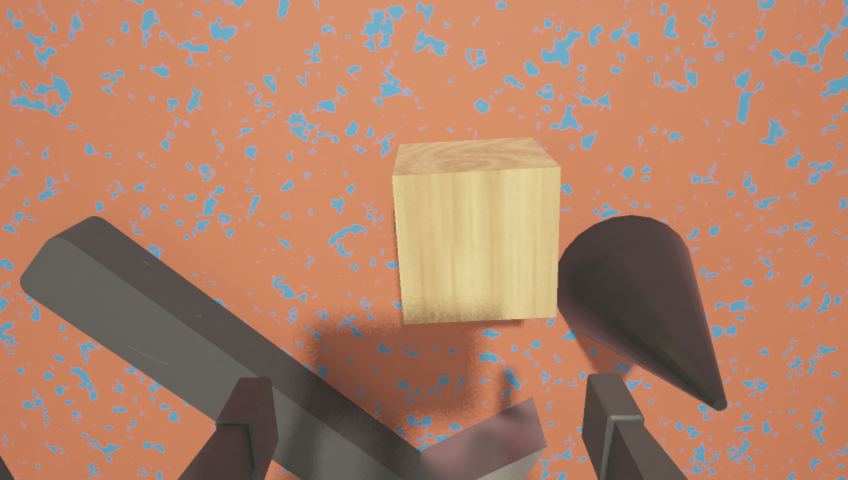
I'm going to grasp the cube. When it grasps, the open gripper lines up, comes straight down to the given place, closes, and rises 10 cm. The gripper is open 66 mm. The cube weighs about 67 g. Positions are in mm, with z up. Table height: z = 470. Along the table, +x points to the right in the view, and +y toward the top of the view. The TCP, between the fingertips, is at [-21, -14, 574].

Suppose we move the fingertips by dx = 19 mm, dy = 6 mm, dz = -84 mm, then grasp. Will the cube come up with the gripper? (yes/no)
yes
